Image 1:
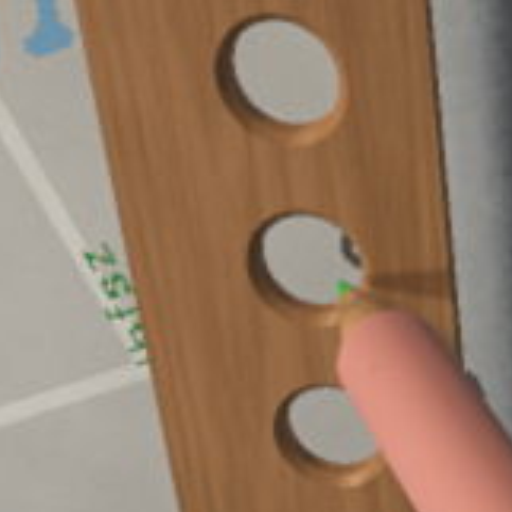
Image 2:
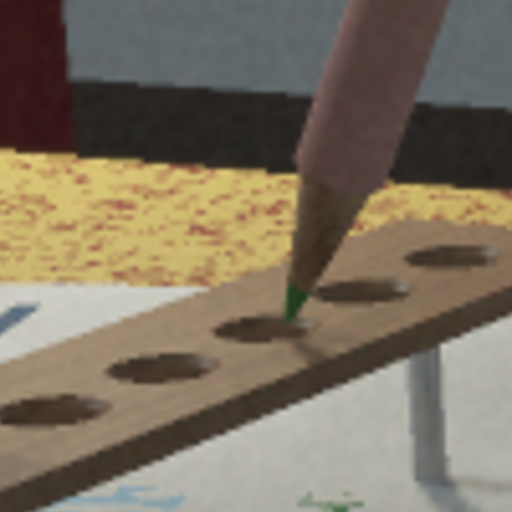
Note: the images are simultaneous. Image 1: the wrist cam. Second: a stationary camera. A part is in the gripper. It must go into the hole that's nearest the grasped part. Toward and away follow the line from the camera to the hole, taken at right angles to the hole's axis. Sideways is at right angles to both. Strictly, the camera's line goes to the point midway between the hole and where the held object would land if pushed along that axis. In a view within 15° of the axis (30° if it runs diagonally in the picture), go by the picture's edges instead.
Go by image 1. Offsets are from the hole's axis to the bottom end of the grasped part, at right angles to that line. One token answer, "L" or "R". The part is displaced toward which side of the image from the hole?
R
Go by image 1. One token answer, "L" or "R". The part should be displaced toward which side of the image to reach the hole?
L
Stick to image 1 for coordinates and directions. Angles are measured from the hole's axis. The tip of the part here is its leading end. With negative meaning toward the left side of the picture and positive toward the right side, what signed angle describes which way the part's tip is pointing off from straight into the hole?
-21°
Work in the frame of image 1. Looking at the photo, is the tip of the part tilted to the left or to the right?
To the left.
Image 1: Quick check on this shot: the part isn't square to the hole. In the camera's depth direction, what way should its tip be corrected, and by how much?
Toward the camera, 14°
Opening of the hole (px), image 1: (308, 269)
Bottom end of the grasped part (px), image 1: (341, 284)
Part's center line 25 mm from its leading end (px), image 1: (398, 373)
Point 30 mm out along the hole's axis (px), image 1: (249, 391)
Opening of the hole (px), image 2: (267, 328)
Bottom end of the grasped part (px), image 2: (287, 321)
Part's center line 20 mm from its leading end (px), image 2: (335, 184)
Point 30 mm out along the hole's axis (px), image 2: (251, 95)
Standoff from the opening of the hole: 1.6 mm
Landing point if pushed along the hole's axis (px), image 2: (288, 333)
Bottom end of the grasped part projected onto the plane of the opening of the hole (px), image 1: (343, 279)
